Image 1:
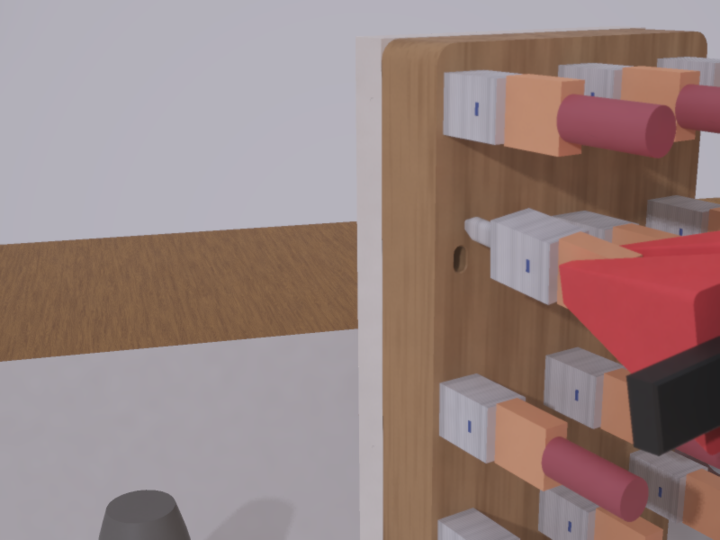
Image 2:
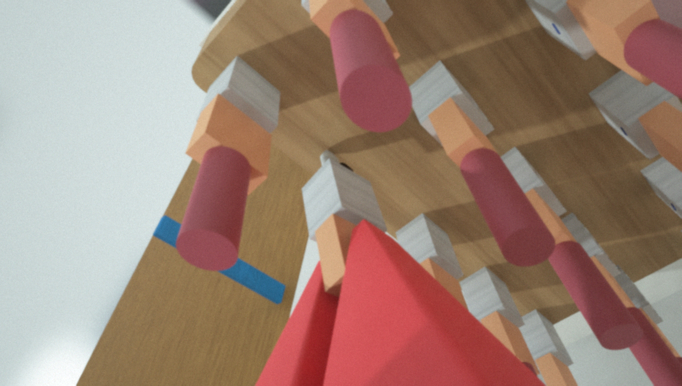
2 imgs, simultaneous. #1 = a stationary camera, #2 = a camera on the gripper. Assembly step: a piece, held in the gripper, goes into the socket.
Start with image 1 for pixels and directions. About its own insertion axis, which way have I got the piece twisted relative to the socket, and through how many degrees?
Counterclockwise, through 6.4 degrees.

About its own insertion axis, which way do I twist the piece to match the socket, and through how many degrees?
Clockwise, through 6.4 degrees.

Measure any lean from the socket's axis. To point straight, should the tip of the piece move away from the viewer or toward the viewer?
away

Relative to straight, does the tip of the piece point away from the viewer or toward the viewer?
toward

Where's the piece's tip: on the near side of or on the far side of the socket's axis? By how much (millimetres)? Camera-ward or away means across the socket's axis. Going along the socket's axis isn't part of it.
2.2 mm to the near side

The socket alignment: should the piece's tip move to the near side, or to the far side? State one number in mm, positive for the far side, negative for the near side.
2.2

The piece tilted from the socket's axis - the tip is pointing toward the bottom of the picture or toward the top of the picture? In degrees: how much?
3.9 deg up

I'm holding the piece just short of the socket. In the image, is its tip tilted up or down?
Up
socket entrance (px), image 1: (460, 259)
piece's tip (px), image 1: (466, 225)
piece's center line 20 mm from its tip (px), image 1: (521, 248)
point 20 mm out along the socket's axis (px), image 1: (512, 277)
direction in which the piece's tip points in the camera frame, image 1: [-0.57, -0.31, 0.76]
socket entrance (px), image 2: (345, 170)
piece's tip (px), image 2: (328, 153)
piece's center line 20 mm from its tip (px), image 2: (338, 194)
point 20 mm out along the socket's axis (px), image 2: (351, 211)
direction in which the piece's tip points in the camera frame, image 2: [-0.15, -0.62, 0.77]
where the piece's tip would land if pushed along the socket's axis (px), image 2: (327, 151)
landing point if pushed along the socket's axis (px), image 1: (465, 224)
